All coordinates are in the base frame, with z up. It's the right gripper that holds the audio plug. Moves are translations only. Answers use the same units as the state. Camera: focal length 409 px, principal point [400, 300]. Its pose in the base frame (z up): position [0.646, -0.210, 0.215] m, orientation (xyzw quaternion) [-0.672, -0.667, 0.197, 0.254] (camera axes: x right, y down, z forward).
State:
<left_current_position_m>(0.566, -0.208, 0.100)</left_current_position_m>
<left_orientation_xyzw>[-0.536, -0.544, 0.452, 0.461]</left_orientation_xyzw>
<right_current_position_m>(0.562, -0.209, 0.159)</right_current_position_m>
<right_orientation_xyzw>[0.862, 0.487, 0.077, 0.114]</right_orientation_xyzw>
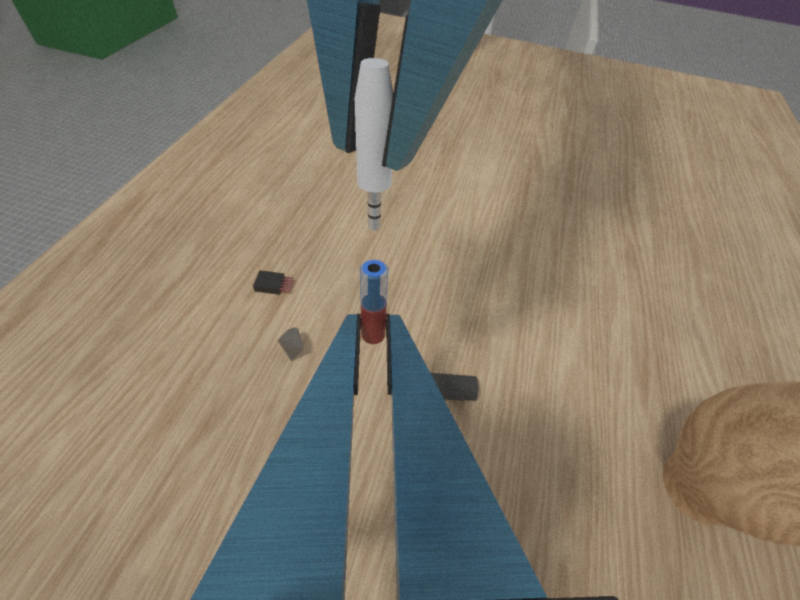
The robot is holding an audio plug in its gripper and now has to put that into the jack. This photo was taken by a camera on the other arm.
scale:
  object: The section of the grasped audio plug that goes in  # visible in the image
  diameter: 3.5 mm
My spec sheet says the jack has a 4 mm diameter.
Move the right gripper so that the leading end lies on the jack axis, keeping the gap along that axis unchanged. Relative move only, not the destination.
(0.000, 0.000, 0.000)

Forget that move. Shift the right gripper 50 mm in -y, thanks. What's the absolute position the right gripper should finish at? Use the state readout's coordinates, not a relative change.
(0.562, -0.259, 0.159)
